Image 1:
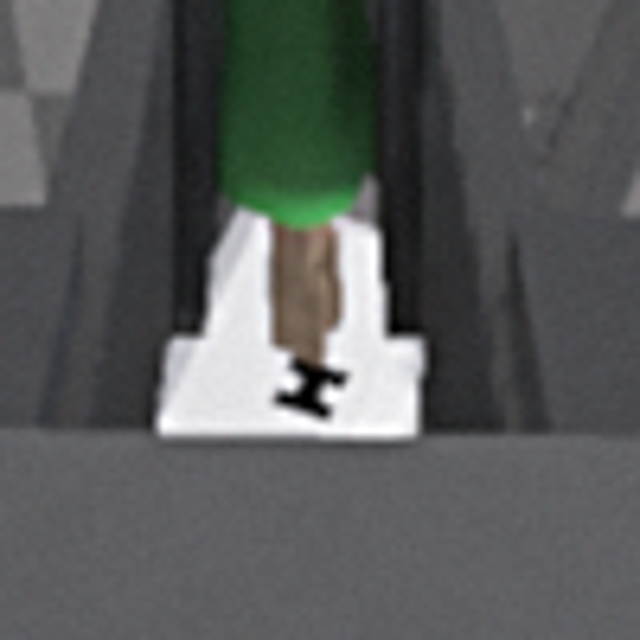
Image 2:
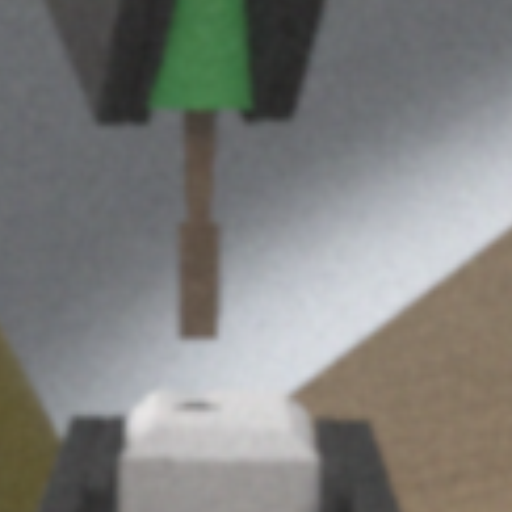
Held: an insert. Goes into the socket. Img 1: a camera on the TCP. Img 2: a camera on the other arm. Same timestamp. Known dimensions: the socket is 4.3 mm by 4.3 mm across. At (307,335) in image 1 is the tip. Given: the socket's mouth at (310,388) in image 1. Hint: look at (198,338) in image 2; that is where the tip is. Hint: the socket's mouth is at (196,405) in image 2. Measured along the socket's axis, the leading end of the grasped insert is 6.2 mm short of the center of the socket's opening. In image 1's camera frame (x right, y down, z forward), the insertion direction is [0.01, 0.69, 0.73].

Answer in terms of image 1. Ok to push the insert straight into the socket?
Yes. It's lined up and straight, so push it straight in.
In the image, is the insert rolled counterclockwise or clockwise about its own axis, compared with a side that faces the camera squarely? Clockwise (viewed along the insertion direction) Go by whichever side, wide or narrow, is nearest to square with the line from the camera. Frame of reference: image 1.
clockwise
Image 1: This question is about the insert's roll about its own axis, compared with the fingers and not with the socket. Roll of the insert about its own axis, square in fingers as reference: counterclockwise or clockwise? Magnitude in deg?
Unclear from this view: probably between 31° clockwise and 0°. A closer look or another angle would help.
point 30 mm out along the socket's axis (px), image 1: (300,118)
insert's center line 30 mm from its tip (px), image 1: (297,53)
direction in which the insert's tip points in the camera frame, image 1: [0.01, 0.68, 0.73]
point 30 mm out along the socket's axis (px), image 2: (199,76)
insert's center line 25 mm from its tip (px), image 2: (200,62)
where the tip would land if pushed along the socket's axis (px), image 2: (197,405)
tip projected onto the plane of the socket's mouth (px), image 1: (309,386)
